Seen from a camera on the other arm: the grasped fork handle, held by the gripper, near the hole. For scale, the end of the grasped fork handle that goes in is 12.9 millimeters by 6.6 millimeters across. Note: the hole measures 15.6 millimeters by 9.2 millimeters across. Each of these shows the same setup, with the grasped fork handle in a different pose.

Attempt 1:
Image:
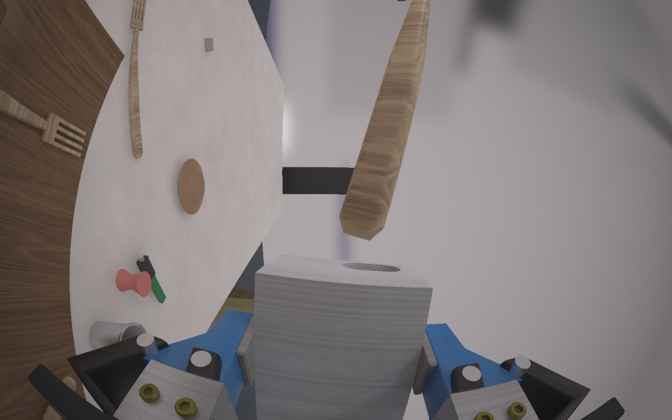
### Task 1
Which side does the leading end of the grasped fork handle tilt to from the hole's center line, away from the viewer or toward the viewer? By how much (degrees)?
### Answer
9° toward
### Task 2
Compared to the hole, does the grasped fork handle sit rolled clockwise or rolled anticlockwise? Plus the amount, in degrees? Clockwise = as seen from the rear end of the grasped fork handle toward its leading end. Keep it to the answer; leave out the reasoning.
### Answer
27° clockwise
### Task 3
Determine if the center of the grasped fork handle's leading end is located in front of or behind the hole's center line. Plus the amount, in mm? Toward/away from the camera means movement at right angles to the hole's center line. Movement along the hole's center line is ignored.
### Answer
1.1 mm behind
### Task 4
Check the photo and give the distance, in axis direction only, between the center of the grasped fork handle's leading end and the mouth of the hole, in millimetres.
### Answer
7.6

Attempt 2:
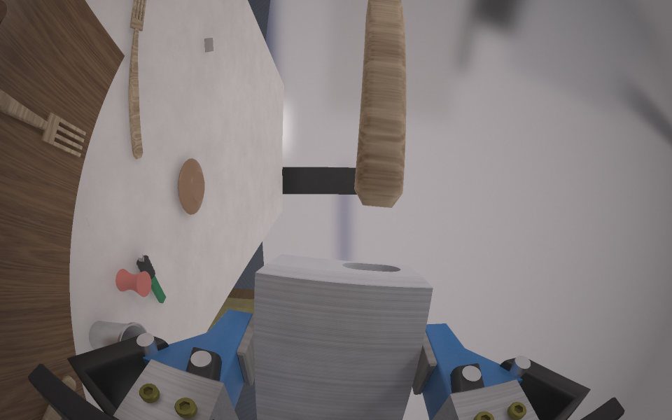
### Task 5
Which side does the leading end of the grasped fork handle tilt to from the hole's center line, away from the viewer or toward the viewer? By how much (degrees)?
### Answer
0°
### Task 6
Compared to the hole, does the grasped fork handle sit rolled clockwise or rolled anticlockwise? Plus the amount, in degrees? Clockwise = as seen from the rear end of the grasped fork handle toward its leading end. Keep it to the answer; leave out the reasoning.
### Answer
0°
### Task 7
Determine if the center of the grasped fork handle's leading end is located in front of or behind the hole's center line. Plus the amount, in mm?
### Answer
0.0 mm
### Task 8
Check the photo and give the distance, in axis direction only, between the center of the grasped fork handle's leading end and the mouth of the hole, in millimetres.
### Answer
16.0

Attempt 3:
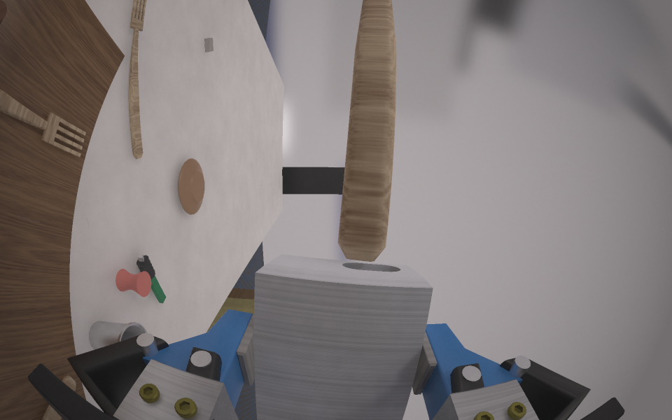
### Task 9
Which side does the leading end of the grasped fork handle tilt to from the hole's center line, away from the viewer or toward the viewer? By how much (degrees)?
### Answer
1° away
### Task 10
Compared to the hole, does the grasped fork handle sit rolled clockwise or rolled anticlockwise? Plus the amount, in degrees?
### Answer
8° clockwise
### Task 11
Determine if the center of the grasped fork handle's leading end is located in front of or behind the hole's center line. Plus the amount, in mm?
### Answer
1.2 mm behind
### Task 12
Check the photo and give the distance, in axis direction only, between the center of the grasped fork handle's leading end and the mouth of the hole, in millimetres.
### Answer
1.6

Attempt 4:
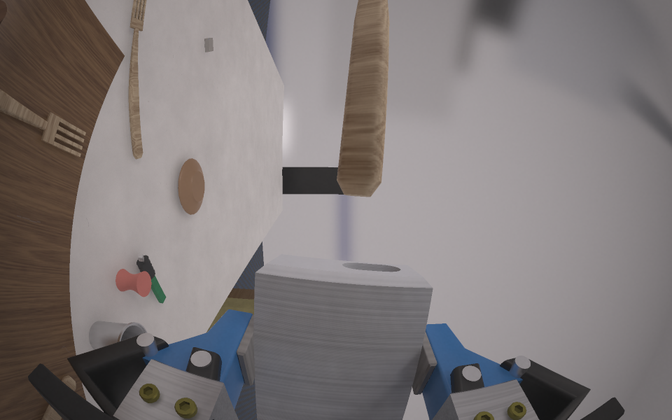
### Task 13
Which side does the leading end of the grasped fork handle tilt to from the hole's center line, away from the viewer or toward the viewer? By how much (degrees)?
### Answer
1° toward
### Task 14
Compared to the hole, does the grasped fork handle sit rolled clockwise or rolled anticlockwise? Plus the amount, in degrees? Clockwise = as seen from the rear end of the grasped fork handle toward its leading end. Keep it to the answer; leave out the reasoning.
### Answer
26° clockwise
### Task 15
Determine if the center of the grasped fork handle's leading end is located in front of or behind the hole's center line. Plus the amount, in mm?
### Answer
3.4 mm behind
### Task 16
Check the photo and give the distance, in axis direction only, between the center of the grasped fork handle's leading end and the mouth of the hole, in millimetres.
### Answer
18.7

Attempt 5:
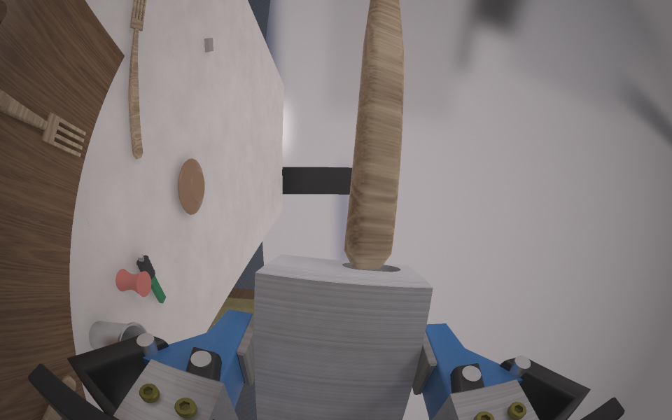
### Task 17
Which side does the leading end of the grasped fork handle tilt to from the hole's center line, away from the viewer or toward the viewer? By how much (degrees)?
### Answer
1° away
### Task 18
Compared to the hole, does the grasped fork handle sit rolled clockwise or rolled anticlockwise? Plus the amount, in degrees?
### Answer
21° anticlockwise
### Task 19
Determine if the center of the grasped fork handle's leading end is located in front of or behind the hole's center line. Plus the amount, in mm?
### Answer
2.0 mm in front
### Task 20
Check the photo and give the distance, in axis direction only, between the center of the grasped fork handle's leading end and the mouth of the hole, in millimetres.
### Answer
0.2

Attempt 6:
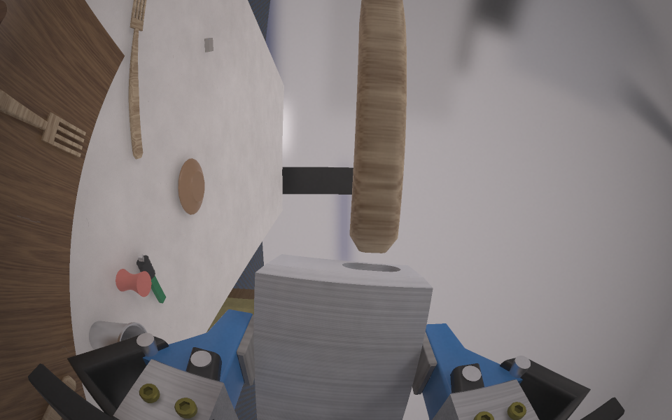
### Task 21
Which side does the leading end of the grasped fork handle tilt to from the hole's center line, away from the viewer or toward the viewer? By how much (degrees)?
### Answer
12° away
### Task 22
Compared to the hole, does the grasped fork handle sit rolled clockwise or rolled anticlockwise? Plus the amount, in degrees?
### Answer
0°
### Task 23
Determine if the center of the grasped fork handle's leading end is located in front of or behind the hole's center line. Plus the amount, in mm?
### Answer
1.7 mm behind
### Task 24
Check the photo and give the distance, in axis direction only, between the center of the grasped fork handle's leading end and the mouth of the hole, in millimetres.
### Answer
4.2
